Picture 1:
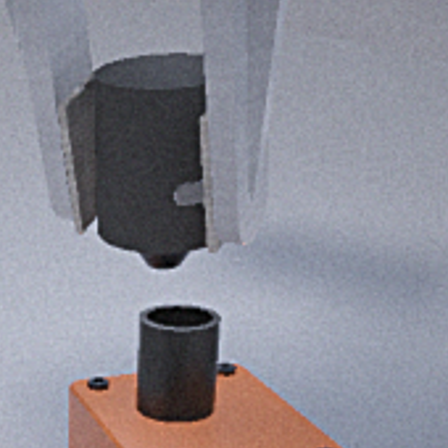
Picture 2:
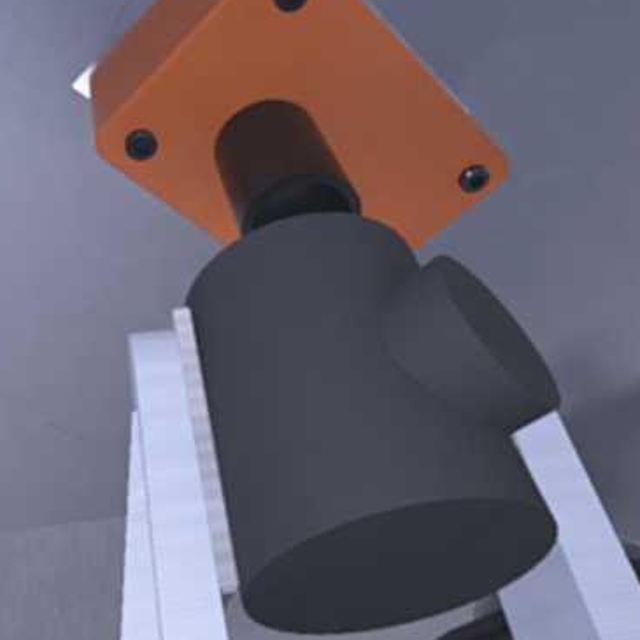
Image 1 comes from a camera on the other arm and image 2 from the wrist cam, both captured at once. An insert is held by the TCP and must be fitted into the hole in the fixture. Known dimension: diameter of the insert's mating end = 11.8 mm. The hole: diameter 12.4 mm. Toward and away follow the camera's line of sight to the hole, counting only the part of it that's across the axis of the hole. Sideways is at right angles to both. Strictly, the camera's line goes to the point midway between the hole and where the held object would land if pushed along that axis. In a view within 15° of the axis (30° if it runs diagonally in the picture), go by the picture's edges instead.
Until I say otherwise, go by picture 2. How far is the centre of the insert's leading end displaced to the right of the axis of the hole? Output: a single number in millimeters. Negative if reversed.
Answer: -3.4
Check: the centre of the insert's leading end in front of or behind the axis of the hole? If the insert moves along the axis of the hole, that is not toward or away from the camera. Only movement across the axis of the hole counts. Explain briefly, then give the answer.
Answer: Picture 2: tip at (283,255), hole at (301,224)
Picture 1: tip at (164,263), hole at (179,316)
Let g be the gap along the axis, d the offset away from picture 2's camera, and s the offset to the right in picture 2
s ≈ -3.4 mm
In picture 2 it looks 2.3 mm out along the axis: 0.65 g + 0.76 d + 0.02 s = 2.3
In picture 1 it looks 9.8 mm out along the axis: 0.95 g - 0.32 d = 9.8
Solving: g = 8.8 mm, d = -4.4 mm
=> in front
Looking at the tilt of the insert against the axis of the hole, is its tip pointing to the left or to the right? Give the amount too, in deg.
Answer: right, 2°
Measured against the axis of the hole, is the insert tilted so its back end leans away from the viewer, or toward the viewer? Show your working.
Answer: If it were straight, the insert would be seen about 42° from end-on
It's seen about 48° from end-on
Its back end leans 48 - 42 = 6° away from the viewer, so its tip points toward the viewer
=> away
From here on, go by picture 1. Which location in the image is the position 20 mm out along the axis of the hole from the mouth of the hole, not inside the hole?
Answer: (185,210)
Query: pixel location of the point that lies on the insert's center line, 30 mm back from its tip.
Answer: (164,101)
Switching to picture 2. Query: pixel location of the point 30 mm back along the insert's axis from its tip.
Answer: (374,511)
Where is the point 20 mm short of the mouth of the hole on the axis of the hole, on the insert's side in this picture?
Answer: (355,340)
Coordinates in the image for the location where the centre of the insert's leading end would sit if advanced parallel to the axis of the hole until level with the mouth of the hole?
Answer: (264,209)
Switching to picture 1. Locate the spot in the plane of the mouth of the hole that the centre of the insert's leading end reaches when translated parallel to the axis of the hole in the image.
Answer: (162,308)
